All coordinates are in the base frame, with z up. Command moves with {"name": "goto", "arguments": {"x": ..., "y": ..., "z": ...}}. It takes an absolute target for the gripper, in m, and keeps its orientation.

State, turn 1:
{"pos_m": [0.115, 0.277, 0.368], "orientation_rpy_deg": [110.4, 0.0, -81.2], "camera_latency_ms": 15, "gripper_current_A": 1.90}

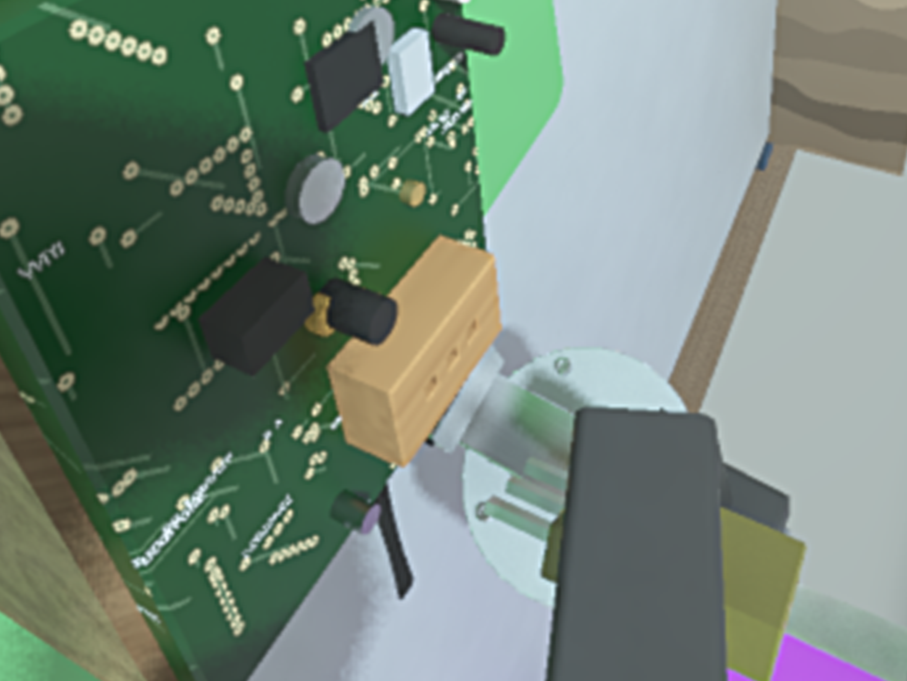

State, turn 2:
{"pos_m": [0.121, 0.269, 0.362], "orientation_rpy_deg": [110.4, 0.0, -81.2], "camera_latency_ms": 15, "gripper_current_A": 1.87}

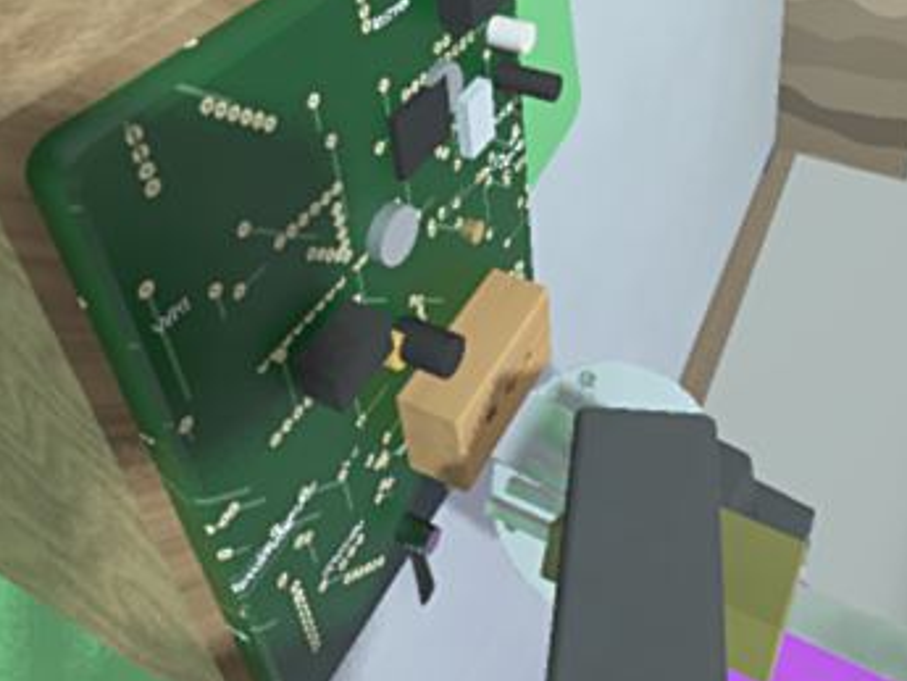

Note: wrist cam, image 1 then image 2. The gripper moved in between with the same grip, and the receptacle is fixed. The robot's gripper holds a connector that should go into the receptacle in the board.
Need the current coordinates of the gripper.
[0.121, 0.269, 0.362]
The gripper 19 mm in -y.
{"name": "goto", "arguments": {"x": 0.121, "y": 0.250, "z": 0.362}}
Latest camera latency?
15 ms
